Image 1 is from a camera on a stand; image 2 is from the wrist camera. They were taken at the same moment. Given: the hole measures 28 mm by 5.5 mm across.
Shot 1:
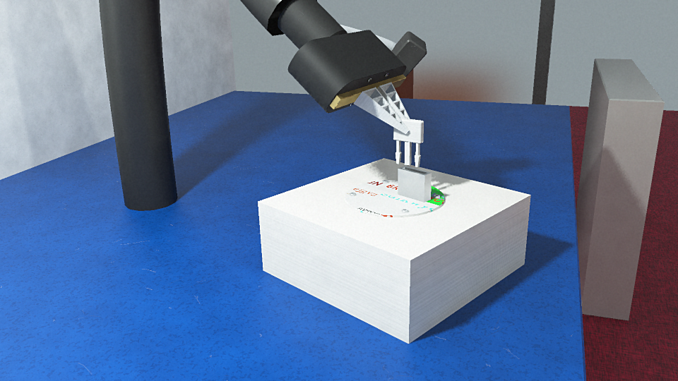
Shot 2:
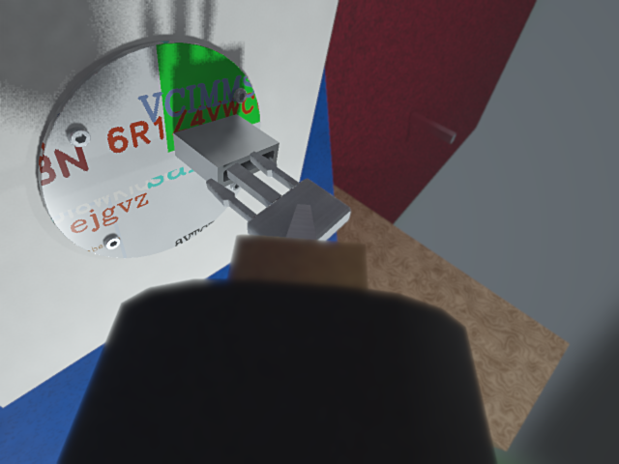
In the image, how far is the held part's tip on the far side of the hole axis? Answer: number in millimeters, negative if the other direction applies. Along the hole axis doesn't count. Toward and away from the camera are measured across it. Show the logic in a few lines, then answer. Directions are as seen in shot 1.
Shot 1: leading end at (407, 164), hole at (414, 170)
Shot 2: leading end at (231, 169), hole at (250, 165)
Let g be the gap along the axis, d the offset away from shot 1's camera, and s the offset to the right in shot 1
s ≈ -6.8 mm
In shot 1 it looks 5.6 mm out along the axis: 0.95 g + 0.31 d = 5.6
In shot 2 it looks -4.6 mm out along the axis: 0.82 g - 0.57 d + 0.07 s = -4.6
Solving: g = 2.4 mm, d = 10.7 mm
Answer: 10.7

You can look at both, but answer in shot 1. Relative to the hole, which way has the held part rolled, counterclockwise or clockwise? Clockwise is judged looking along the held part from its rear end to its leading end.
counterclockwise

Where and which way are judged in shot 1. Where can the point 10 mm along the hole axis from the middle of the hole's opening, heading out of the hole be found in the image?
(414, 160)

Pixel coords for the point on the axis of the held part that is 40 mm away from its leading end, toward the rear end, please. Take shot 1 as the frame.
(408, 126)

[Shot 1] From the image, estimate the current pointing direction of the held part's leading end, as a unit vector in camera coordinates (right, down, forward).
[0.02, 0.94, 0.35]

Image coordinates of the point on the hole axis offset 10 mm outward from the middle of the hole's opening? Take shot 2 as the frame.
(266, 177)

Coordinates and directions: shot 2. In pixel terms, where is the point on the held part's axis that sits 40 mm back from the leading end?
(309, 227)

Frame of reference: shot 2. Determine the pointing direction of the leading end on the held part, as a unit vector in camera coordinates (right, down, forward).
[-0.74, -0.57, 0.36]

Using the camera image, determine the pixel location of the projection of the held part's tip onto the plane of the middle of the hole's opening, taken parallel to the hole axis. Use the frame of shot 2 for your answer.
(227, 166)

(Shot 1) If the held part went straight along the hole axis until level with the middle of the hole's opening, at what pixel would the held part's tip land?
(407, 167)
